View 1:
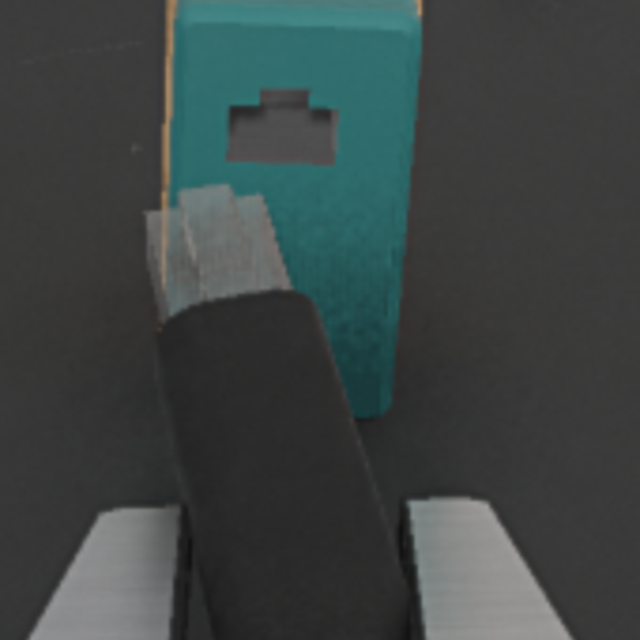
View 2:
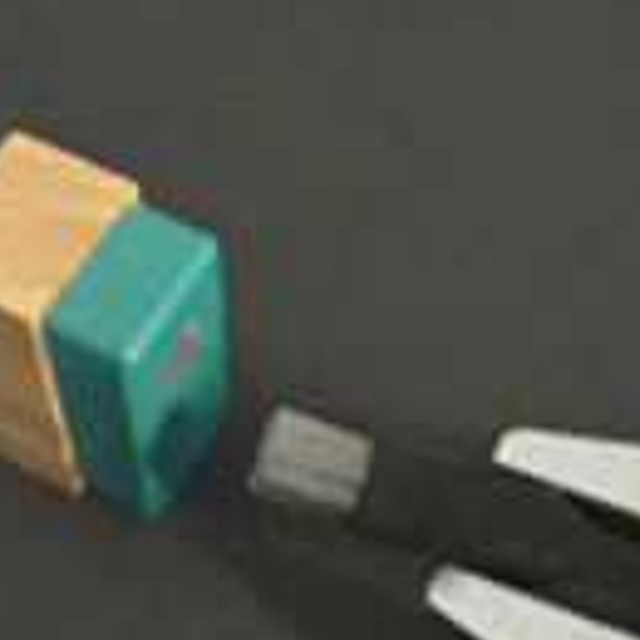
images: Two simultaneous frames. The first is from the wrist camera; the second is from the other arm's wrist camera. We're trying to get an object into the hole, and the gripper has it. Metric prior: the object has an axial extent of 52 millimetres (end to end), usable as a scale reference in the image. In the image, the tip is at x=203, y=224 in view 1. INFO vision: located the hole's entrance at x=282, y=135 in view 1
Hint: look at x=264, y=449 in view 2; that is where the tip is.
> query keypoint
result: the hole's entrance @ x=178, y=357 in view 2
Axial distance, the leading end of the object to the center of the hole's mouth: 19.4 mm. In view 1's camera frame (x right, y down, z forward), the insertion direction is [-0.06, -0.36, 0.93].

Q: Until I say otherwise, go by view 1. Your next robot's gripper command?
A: Swing the object's rear end 14° to the left and 17° nearer to the camera, pivoting on its tip. Twist it 3° clockwise, as seen from its rear end. Move the object 0.008 m to the right. Then guide it straight in.

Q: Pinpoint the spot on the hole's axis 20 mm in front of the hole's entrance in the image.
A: x=283, y=228

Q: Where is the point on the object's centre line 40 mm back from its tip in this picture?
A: x=299, y=573

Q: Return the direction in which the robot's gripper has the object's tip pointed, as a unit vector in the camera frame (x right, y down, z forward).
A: [-0.28, -0.61, 0.75]

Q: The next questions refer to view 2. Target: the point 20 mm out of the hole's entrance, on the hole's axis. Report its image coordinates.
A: x=292, y=410

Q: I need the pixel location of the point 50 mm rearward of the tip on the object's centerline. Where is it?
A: x=564, y=551

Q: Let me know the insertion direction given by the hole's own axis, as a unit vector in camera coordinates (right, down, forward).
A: [-0.88, -0.36, 0.30]

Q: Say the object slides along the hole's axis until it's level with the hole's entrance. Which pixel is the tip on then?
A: x=152, y=395

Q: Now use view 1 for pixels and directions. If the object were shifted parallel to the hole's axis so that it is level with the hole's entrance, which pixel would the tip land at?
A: x=210, y=134
